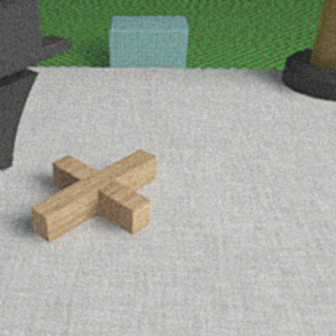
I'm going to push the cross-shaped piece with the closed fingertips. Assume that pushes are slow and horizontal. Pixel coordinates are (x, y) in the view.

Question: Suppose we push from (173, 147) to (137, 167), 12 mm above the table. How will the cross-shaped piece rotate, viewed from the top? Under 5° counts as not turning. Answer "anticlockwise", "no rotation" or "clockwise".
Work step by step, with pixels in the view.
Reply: In the view, it goes mostly left.
The center of mass is at (98, 192).
The push's line passes through the center of mass.
Pushing left, through the center of mass, slides it with almost no turn.
Answer: no rotation
